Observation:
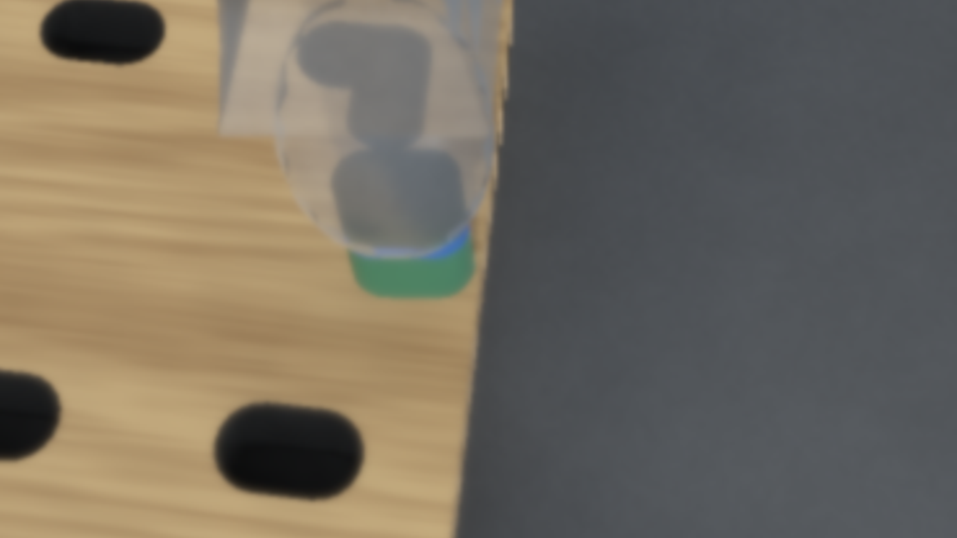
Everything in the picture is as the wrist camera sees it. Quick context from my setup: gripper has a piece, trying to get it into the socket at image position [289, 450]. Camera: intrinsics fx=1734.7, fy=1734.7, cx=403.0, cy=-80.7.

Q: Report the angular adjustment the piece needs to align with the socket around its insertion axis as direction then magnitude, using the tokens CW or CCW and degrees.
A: CW 2.3

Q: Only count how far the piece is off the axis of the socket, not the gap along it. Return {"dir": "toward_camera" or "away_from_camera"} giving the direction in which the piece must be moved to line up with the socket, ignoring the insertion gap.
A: {"dir": "toward_camera"}

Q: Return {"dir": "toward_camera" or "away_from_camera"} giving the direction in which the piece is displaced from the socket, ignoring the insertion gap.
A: {"dir": "away_from_camera"}

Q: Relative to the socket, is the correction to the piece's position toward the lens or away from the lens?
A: Toward the lens

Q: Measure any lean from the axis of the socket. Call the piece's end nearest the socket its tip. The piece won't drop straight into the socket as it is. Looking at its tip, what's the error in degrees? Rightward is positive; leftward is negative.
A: +5.9°

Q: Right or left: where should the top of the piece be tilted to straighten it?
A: right

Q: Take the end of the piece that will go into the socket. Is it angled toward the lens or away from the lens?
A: Toward the lens

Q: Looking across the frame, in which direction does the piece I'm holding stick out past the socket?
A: To the right.

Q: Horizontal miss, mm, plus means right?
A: 9.7 mm

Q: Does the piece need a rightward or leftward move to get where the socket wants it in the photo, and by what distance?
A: Leftward, 9.7 mm
